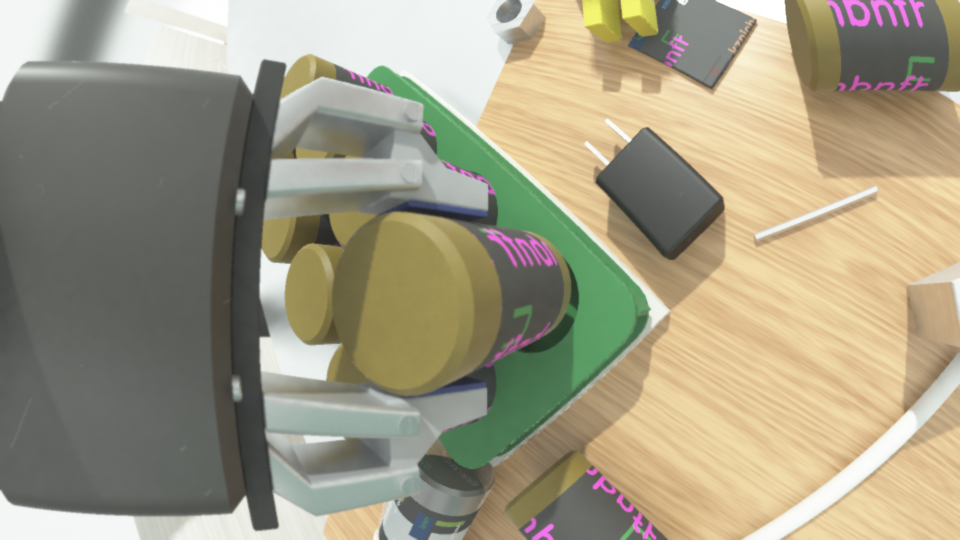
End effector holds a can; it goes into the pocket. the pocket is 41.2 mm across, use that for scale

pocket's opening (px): (527, 298)
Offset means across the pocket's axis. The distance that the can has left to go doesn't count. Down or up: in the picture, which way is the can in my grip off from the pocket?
up
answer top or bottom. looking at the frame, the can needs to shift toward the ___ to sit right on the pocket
bottom
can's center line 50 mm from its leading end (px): (442, 298)
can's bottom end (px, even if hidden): (519, 286)
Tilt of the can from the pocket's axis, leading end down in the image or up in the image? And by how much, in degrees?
up, 5 degrees
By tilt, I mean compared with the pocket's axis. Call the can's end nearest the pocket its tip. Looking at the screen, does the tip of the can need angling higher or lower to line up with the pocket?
Lower
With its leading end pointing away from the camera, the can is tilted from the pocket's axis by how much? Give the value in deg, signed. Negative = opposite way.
+8
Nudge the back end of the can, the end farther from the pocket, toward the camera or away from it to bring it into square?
Away from it
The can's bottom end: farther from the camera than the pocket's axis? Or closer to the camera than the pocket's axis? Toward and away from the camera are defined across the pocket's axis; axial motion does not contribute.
farther
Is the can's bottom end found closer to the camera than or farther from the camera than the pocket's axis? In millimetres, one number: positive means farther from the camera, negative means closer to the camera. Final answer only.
+1.0
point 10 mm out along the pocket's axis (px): (513, 298)
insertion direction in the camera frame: [0.60, 0.06, 0.80]
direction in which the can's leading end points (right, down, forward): [0.48, -0.02, 0.88]
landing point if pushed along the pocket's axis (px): (525, 286)
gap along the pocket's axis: 4.6 mm
